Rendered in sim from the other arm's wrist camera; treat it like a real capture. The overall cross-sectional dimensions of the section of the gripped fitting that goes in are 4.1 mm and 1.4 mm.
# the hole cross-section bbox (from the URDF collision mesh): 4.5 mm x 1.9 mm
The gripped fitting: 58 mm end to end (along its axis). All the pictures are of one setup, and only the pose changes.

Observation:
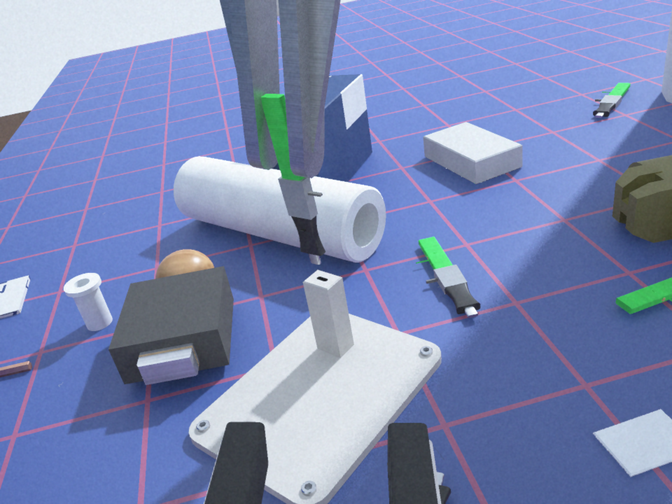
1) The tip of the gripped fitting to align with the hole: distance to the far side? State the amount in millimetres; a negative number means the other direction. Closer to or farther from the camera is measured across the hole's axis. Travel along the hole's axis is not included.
-1

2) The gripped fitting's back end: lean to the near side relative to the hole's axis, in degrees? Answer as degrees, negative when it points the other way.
0
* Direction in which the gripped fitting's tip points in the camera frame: [0.20, 0.83, 0.53]
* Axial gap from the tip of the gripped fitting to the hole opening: 6 mm

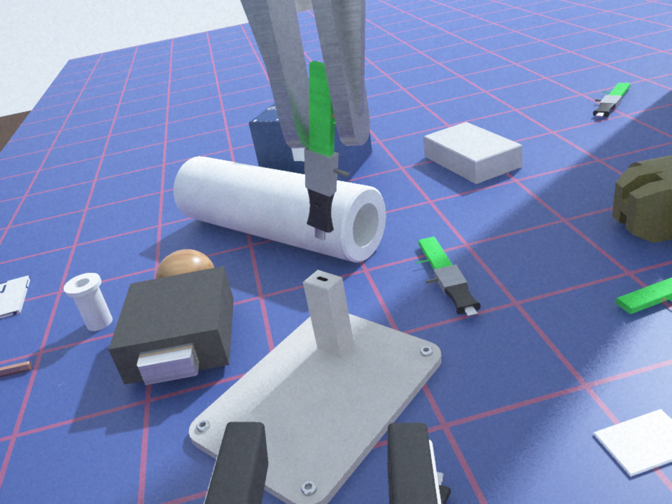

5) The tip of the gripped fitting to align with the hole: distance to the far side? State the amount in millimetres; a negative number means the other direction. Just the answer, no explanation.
-2

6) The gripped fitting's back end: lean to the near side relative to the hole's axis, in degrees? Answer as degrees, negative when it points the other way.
+8
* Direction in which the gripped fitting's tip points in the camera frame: [-0.02, 0.78, 0.62]
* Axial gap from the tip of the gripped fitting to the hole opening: 15 mm

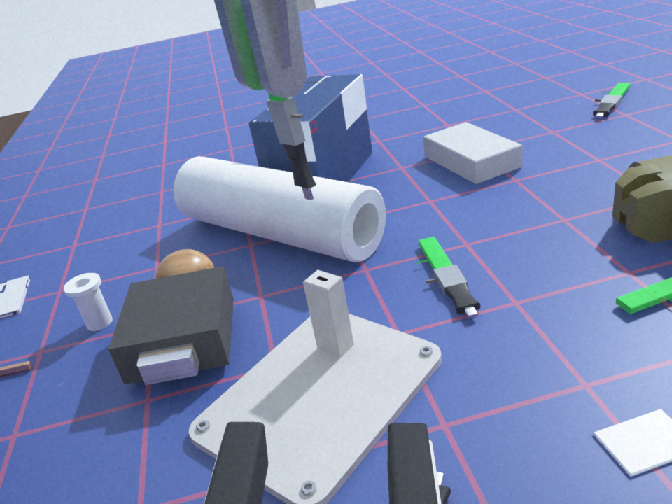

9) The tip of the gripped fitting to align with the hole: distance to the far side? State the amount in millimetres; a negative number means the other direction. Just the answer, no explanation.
-1

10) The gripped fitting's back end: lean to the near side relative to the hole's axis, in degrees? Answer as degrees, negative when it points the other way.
-6
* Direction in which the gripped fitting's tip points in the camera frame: [0.26, 0.87, 0.43]
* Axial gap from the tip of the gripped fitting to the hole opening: 30 mm
